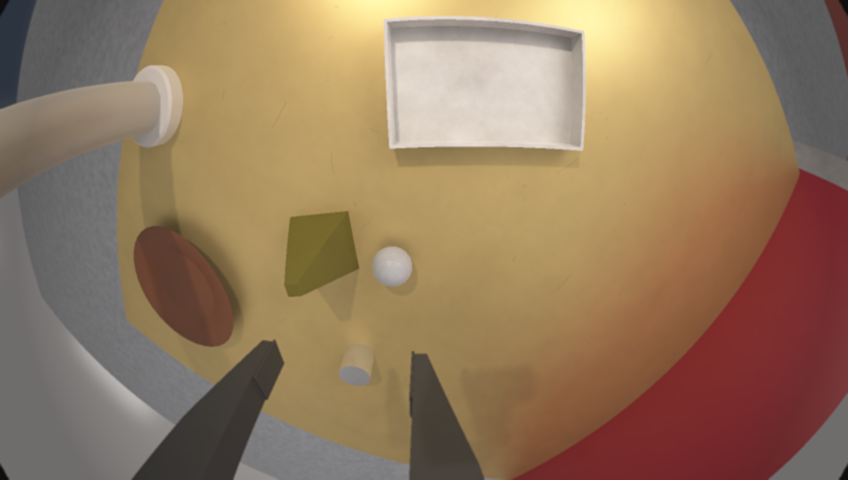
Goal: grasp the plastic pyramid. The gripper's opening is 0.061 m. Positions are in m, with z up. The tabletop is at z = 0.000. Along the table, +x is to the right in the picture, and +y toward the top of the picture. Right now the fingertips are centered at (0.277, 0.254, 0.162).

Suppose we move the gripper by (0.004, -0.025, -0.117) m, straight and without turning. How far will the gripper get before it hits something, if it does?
All the way

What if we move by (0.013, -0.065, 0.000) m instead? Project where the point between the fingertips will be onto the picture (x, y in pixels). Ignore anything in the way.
(384, 432)

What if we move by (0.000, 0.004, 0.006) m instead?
(337, 364)
